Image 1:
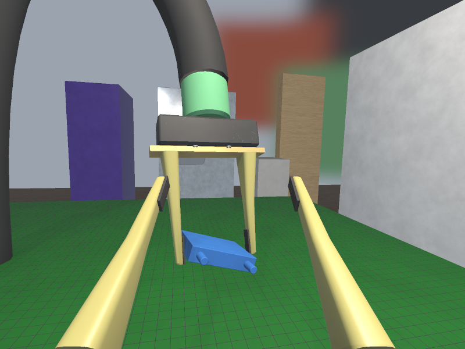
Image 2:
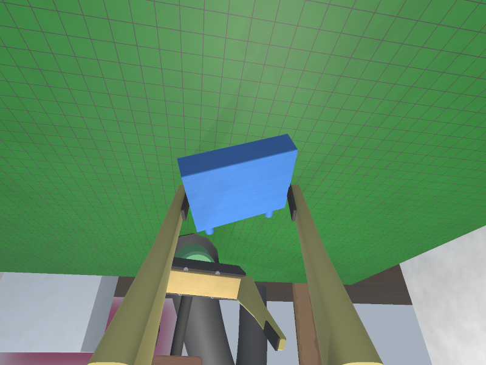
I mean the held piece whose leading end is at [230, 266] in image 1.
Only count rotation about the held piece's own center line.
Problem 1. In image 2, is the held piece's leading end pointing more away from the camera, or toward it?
away
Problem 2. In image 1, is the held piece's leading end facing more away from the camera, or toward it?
toward
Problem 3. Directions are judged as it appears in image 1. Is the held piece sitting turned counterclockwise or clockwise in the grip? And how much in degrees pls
18° clockwise
